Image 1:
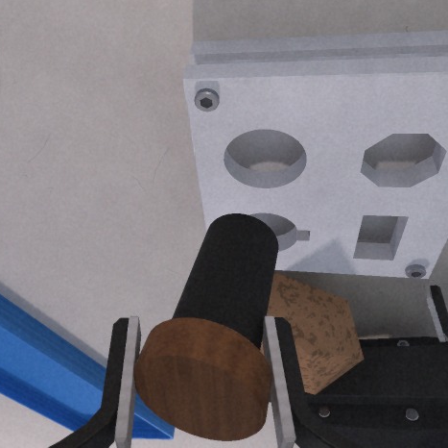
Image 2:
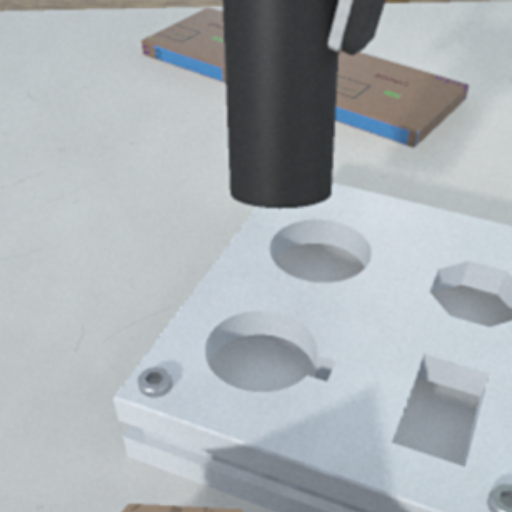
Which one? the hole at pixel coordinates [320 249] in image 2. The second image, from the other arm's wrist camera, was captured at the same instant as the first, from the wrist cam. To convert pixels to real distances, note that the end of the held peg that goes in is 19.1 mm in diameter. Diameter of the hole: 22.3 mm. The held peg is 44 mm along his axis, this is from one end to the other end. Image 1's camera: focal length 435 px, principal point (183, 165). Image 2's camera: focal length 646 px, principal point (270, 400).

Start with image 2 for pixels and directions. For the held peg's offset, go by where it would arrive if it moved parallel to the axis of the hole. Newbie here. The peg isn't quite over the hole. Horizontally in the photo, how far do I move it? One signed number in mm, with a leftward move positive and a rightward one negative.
-8.8 mm
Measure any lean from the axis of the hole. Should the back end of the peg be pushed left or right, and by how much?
Right, 2°
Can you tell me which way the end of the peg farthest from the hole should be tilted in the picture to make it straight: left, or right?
Right
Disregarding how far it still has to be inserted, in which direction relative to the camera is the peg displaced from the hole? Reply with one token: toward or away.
toward
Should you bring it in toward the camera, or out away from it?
Out away from it
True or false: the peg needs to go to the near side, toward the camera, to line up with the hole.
False
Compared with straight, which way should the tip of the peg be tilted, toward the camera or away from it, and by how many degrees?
Away from the camera, 15°
